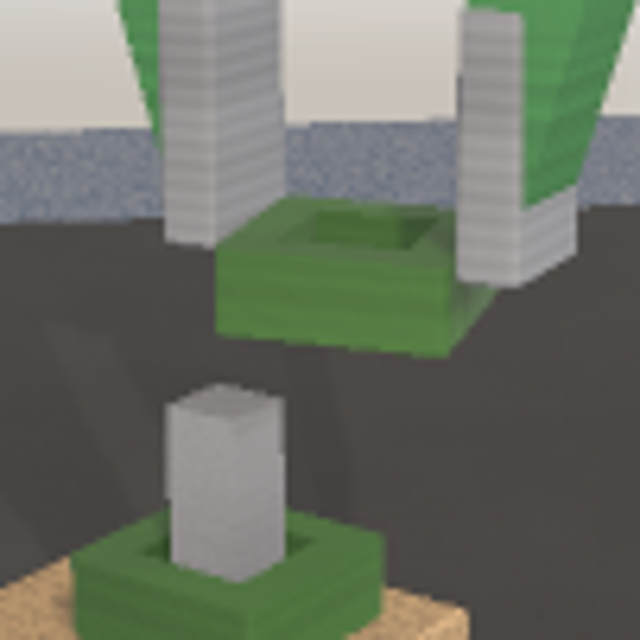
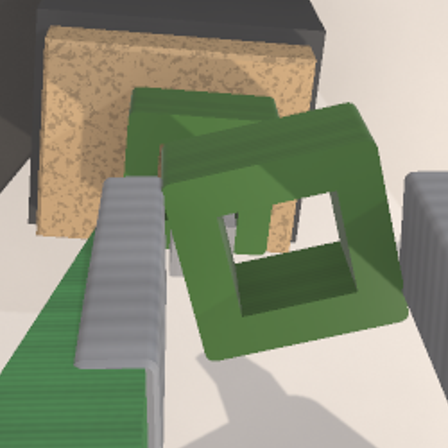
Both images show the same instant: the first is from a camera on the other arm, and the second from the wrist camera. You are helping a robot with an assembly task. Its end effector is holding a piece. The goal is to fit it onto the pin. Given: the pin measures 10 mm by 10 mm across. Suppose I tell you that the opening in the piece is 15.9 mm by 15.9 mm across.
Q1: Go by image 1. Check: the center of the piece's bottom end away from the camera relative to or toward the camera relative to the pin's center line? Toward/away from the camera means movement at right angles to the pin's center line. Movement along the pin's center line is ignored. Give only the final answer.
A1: Away
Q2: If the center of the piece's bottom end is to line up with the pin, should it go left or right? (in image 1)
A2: Left
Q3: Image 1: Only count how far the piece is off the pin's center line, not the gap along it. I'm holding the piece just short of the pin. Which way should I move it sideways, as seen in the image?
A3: Left.
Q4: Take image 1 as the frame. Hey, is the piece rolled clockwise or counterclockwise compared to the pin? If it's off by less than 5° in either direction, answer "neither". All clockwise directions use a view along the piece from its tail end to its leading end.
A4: Counterclockwise
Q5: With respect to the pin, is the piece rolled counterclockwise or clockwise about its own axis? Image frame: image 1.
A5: Counterclockwise
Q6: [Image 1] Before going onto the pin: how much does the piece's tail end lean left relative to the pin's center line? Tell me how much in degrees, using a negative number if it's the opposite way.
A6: -1
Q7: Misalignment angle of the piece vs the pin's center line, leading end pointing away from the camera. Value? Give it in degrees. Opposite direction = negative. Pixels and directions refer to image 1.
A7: 1
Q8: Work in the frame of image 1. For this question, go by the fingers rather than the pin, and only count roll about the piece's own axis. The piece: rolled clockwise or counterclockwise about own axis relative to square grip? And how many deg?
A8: 12° counterclockwise
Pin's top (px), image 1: x=225, y=402
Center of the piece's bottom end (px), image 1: x=359, y=313
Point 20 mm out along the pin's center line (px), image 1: x=221, y=239
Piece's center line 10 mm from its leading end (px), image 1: x=360, y=233
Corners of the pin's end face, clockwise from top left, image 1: x=166, y=405, x=217, y=383, x=282, y=398, x=232, y=421
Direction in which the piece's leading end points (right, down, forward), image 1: [0.01, 0.96, 0.29]
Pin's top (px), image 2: x=202, y=252
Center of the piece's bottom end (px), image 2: x=276, y=206
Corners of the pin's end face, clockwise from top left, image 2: x=174, y=223, x=236, y=227, x=229, y=280, x=169, y=276
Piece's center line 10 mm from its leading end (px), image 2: x=287, y=252
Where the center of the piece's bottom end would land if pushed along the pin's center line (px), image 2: x=269, y=172
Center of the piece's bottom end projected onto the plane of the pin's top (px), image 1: x=359, y=382
